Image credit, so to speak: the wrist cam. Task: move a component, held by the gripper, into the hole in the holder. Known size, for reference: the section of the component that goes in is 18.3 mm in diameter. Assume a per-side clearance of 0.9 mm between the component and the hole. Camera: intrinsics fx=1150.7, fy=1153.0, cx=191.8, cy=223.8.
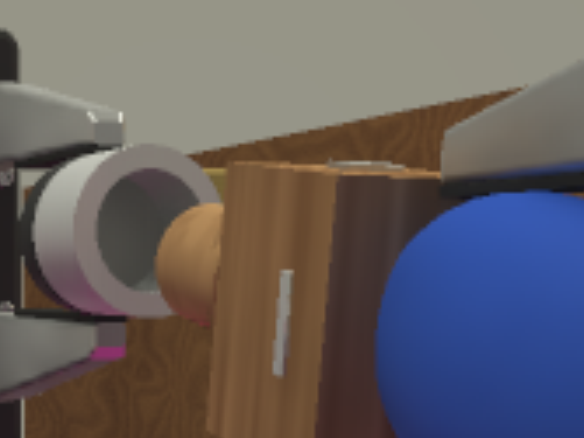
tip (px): (205, 262)
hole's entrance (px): (152, 230)
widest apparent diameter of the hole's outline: 125 px
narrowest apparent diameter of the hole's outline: 109 px
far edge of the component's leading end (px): (252, 259)
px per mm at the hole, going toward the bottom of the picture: 6.2
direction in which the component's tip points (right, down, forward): [-0.50, -0.13, 0.86]
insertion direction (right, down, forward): [-0.51, 0.04, 0.86]
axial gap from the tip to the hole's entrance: 11.7 mm
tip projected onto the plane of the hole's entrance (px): (168, 262)
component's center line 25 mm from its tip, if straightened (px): (301, 260)
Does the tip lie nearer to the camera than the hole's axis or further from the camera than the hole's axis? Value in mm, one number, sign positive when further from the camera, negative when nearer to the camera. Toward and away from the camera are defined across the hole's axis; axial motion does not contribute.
2.6
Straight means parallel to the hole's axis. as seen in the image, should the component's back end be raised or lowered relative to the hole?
it should be raised.
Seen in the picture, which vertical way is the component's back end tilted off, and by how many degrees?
Down, 10°
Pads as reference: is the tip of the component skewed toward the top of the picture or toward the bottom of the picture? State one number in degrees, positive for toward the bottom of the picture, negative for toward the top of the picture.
-10
